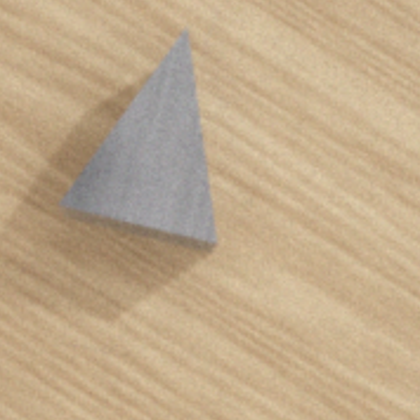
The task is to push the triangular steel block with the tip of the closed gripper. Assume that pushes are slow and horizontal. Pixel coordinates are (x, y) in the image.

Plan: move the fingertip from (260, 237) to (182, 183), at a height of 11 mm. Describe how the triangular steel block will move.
It slides, and turns clockwise by about 20° (seen from above).
